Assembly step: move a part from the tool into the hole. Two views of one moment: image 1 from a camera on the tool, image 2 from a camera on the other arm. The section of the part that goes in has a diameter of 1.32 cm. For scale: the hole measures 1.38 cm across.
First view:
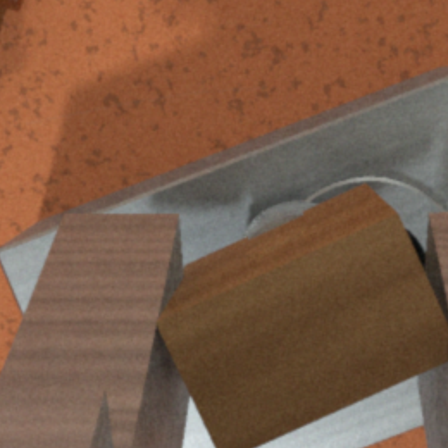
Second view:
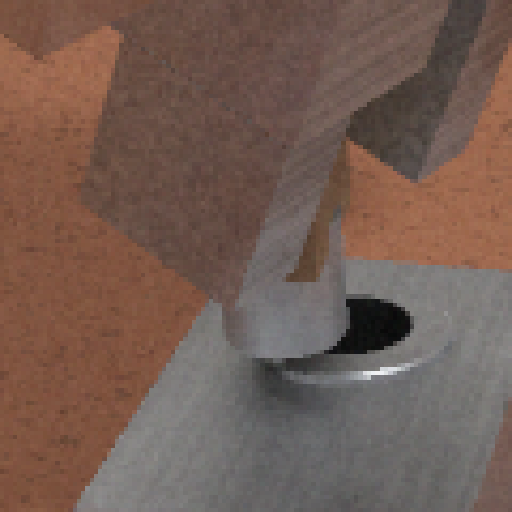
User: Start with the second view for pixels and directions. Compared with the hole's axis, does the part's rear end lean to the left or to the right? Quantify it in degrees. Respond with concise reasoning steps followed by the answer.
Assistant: Tip at (285, 332)
10 mm back along its center line: (279, 246)
If it were straight, that would be at (282, 246)
The difference has a component of 2.6 px to the left
At about 9.68 px/mm, that's 2.6 / 9.68 = 0.3 mm
Its rear end leans asin(0.3 / 10) = 2° that way, so its tip points to the right
Answer: 2° left

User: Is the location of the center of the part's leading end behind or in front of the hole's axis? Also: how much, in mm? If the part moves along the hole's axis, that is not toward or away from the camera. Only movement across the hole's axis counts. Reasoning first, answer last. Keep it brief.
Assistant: The second view: tip at (285, 332), hole at (349, 324)
The first view: tip at (297, 259), hole at (369, 277)
Let g be the gap along the axis, d the offset away from the second view's camera, and s the offset to the right in the second view
s ≈ -6.8 mm
In the second view it looks -0.6 mm out along the axis: 0.89 g + 0.46 d + 0.01 s = -0.6
In the first view it looks -6.3 mm across the axis (right is positive): 0.98 d + 0.18 s = -6.3
Solving: g = 2.1 mm, d = -5.2 mm
Answer: 5.2 mm in front

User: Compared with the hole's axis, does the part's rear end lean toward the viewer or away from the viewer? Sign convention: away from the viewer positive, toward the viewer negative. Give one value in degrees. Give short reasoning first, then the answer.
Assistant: Tip at (285, 332)
10 mm back along its center line: (279, 246)
If it were straight, that would be at (282, 246)
The difference has a component of 0.6 px away from the viewer
At about 4.11 px/mm, that's 0.6 / 4.11 = 0.1 mm
Its rear end leans asin(0.1 / 10) = 1° that way, so its tip points toward the viewer
Answer: 1
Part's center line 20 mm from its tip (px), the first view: (302, 295)
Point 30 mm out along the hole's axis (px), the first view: (405, 352)
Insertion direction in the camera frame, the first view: [-0.02, -0.10, 0.99]
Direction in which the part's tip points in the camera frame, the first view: [-0.02, -0.07, 1.00]
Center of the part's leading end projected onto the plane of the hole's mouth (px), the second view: (286, 349)
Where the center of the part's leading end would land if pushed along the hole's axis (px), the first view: (296, 256)
